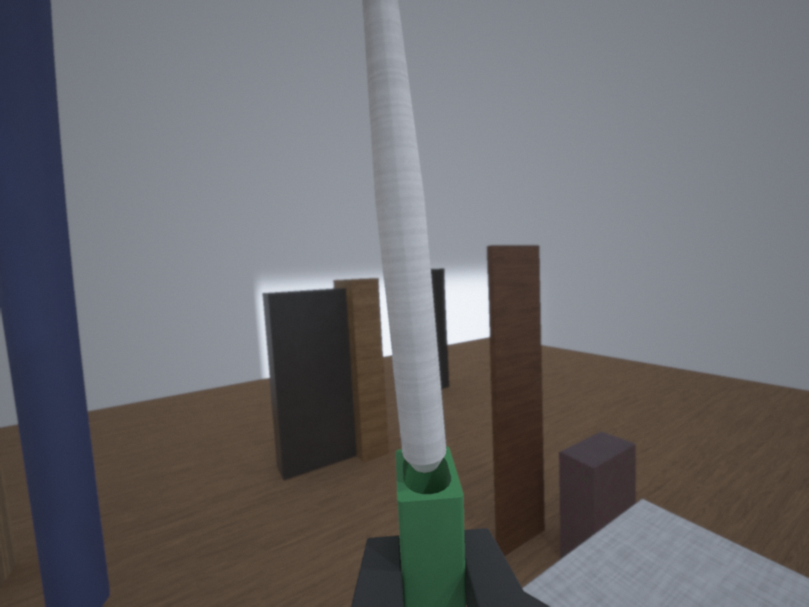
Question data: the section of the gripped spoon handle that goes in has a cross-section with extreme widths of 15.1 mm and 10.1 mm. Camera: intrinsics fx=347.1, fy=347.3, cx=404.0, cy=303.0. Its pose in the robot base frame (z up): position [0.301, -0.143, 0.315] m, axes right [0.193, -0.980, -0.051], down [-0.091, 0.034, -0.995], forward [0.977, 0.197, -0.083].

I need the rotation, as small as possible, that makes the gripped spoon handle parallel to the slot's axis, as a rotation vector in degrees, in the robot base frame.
[3, 1, 0]
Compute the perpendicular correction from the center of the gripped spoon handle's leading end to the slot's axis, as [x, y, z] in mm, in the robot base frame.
[0.2, -0.1, 0.0]
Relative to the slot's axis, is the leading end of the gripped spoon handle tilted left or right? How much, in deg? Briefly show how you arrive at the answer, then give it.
Leading end at (425, 460)
50 mm back along its center line: (404, 250)
If it were straight, that would be at (415, 250)
The difference has a component of 11.3 px left
At about 4.61 px/mm, that's 11.3 / 4.61 = 2.5 mm
Its rear end leans asin(2.5 / 50) = 3° that way, so its leading end points right
So: 3° right
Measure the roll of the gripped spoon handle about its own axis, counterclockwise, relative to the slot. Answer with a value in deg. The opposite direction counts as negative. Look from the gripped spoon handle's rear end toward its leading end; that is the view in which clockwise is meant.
-2
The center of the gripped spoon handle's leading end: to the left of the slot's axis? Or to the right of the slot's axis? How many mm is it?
0.1 mm left
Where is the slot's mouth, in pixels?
(426, 470)
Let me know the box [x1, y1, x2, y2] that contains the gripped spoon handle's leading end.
[412, 449, 438, 472]
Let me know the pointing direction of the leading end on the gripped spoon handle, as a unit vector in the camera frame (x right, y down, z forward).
[0.10, 0.98, 0.17]
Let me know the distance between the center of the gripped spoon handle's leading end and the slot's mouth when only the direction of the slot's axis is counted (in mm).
3.0
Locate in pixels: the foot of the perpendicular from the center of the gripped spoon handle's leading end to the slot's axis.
(425, 459)
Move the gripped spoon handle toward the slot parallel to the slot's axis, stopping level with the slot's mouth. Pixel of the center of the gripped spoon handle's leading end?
(425, 471)
